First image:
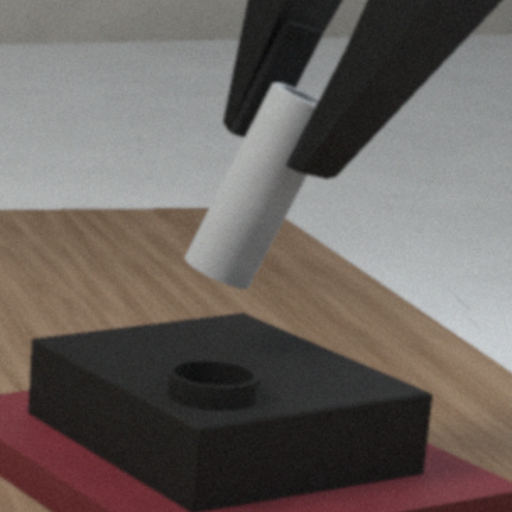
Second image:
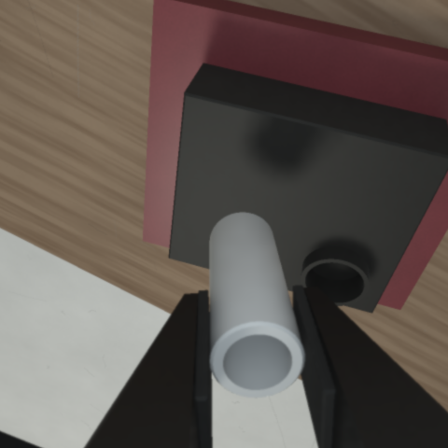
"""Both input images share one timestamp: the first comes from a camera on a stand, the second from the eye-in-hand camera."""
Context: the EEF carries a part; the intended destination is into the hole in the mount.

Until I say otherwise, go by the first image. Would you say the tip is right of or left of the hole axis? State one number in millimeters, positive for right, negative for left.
-1.3

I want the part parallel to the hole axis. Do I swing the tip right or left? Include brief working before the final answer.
Tip at x=216, y=272
50 mm back along its center line: x=299, y=111
If it were straight, that would be at x=230, y=96
The difference has a component of 69.6 px right
At about 3.78 px/mm, that's 69.6 / 3.78 = 18.4 mm
Its rear end leans asin(18.4 / 50) = 22° that way, so its tip points left
Final answer: right

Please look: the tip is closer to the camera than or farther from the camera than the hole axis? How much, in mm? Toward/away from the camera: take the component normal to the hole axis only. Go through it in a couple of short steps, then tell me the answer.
The first image: tip at x=216, y=272, hole at x=213, y=373
The second image: tip at x=241, y=241, hole at x=334, y=283
Let g be the gap along the axis, d the offset away from the first image's camera, and s the offset to the right in the first image
s ≈ -1.3 mm
In the first image it looks 28.4 mm out along the axis: 0.95 g + 0.3 d = 28.4
In the second image it looks -9.4 mm out along the axis: 0.73 g - 0.52 d - 0.44 s = -9.4
Solving: g = 16.5 mm, d = 42.4 mm
Final answer: farther, 42.4 mm
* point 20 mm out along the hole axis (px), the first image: x=219, y=300
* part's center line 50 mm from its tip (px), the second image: x=255, y=349
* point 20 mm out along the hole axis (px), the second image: x=330, y=328
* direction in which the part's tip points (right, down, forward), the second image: [-0.03, -0.38, 0.93]
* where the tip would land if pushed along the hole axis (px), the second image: x=251, y=208
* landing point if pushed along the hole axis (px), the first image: x=212, y=328

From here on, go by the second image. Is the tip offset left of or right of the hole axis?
left

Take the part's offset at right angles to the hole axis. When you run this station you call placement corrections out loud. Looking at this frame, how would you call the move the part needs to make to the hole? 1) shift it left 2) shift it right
2
